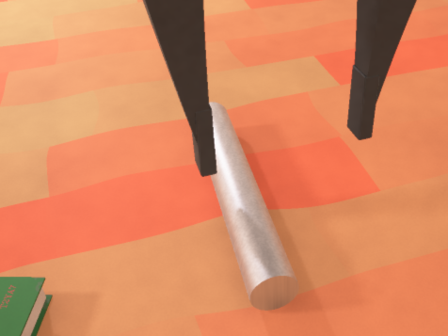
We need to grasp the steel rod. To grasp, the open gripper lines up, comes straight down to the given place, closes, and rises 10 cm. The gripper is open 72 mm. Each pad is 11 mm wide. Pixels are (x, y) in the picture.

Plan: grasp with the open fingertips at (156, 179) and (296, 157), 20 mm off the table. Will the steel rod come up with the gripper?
No.
